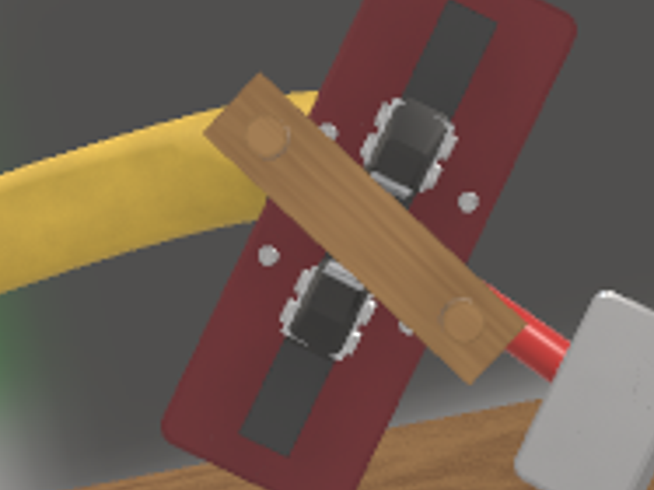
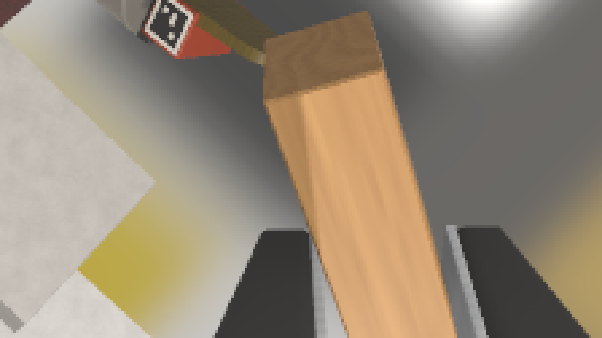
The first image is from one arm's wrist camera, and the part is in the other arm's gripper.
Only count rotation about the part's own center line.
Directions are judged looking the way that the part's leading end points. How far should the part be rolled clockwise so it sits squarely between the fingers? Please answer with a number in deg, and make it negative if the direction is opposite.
+17

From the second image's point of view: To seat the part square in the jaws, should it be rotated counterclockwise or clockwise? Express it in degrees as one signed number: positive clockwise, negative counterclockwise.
+17

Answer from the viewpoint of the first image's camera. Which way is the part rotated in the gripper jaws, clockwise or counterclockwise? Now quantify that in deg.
17° clockwise
